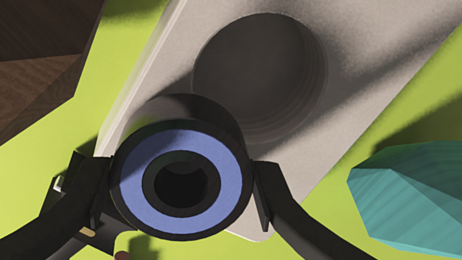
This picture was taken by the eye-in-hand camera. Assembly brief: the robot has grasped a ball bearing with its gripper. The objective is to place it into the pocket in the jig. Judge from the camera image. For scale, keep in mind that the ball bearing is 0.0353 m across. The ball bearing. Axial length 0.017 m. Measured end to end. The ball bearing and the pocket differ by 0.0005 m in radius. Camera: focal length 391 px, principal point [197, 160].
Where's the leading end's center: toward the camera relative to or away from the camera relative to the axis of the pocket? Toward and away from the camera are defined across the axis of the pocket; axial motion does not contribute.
away
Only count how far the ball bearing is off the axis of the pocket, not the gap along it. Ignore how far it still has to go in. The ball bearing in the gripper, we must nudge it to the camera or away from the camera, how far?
To the camera, 10 mm.
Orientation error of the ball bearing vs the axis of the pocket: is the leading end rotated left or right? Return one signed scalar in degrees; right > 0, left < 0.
3
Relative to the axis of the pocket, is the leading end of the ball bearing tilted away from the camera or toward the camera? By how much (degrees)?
away, 5°
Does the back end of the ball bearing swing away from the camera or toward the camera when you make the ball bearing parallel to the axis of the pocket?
away
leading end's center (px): [182, 153]
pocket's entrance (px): [259, 84]
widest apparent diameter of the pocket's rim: 139 px
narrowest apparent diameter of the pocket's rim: 122 px
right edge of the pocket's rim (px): [325, 60]
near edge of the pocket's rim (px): [242, 18]
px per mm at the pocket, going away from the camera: 3.4
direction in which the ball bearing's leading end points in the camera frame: [-0.02, -0.47, 0.88]
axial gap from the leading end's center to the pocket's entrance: 4 mm
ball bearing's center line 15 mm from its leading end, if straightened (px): [186, 184]
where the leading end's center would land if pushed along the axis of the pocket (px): [181, 147]
